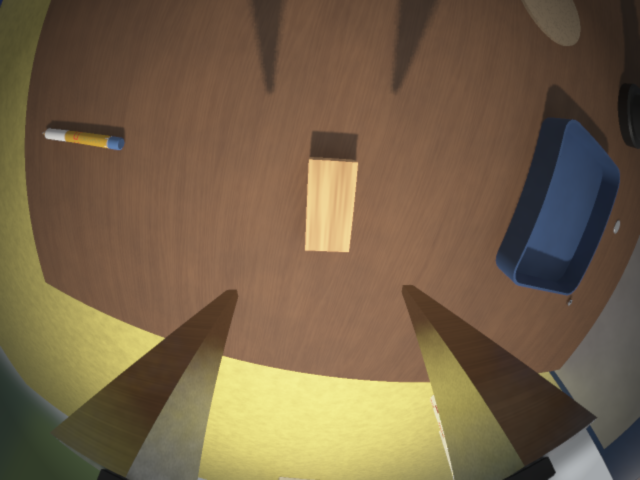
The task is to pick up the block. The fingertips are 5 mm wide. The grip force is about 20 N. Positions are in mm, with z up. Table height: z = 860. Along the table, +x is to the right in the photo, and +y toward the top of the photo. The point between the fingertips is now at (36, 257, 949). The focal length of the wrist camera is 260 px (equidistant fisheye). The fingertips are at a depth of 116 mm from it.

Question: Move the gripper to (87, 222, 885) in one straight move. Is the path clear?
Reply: Yes.

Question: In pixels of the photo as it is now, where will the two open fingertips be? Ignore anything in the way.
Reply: (336, 281) and (433, 276)

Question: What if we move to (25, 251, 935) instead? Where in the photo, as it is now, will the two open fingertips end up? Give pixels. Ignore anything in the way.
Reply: (228, 286) and (374, 284)

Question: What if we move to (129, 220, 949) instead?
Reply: (416, 343) and (516, 324)
